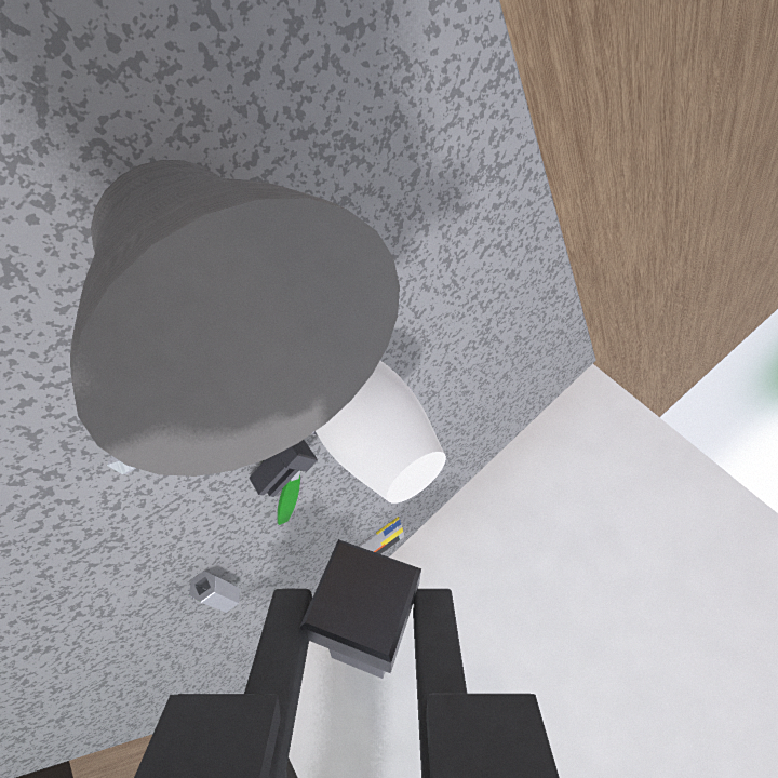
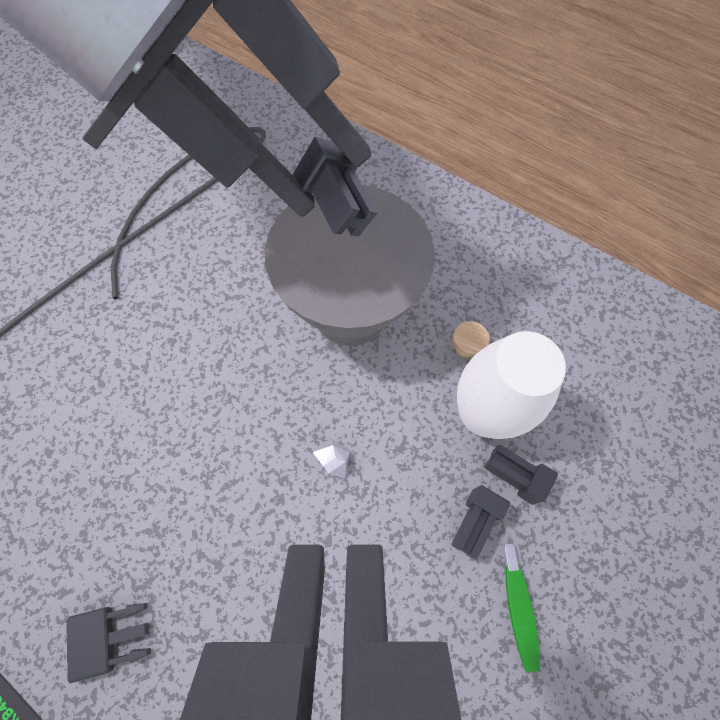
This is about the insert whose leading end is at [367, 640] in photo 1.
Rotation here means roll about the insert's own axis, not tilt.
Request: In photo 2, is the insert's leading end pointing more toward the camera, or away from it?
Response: toward

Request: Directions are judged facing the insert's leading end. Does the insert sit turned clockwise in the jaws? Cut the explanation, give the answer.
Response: no

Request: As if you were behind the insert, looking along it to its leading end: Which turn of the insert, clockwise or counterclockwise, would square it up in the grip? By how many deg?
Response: counterclockwise, 20°
